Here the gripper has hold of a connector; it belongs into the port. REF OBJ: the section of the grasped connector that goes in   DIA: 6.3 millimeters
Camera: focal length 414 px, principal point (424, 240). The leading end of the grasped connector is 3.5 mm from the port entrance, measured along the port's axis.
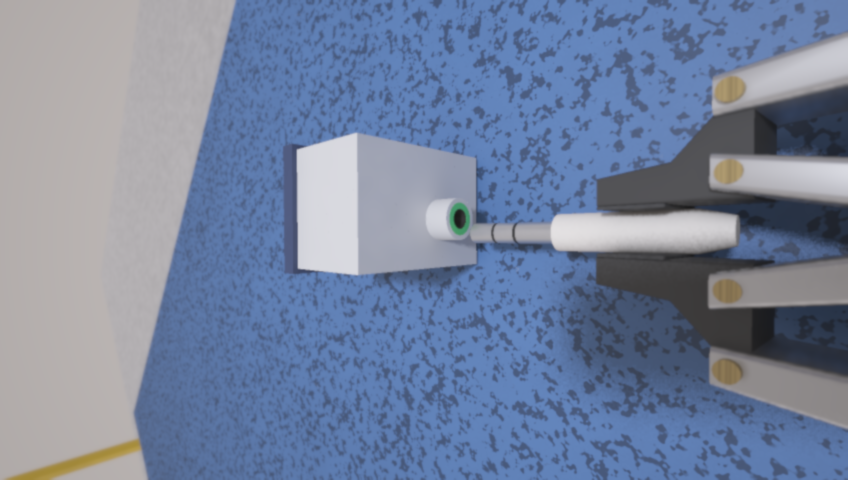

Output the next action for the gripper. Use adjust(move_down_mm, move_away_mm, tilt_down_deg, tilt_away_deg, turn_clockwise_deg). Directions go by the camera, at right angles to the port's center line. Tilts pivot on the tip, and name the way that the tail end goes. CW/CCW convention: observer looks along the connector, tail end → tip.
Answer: adjust(-4.9, -2.9, 0, 0, 0)
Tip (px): (473, 233)
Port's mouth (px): (459, 218)
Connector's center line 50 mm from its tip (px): (635, 231)
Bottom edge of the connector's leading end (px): (474, 239)
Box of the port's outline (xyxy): [453, 208, 466, 229]
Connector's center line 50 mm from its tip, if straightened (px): (635, 232)
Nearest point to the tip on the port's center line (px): (468, 218)
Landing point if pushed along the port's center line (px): (465, 233)
